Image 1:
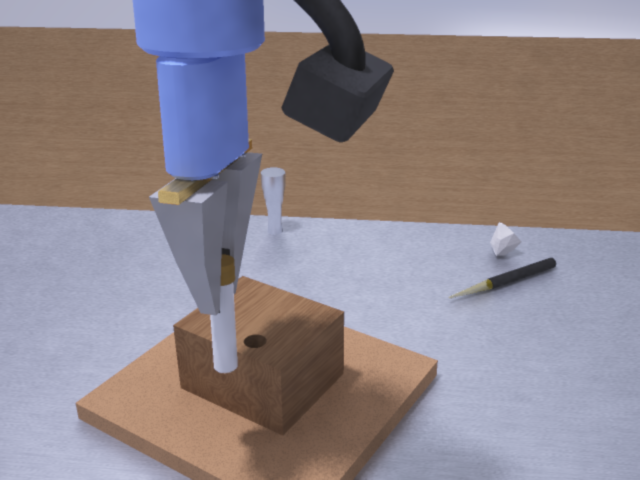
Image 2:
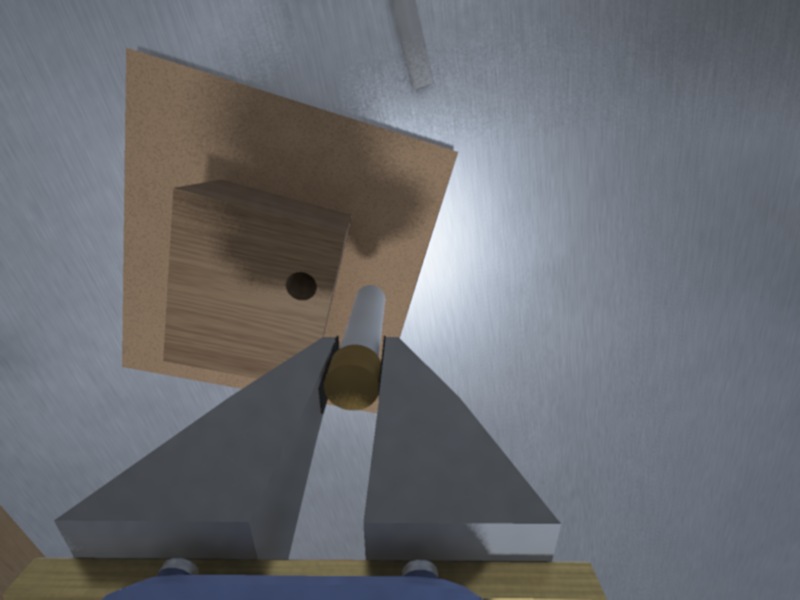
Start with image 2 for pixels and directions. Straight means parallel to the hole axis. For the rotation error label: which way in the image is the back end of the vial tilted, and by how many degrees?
Left, 4°
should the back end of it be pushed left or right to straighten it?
right
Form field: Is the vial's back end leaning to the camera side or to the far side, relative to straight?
The back end leans 2° to the far side.
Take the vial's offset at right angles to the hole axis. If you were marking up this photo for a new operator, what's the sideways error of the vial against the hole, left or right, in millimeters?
Right, 30.9 mm
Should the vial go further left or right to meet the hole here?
left
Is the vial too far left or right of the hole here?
right
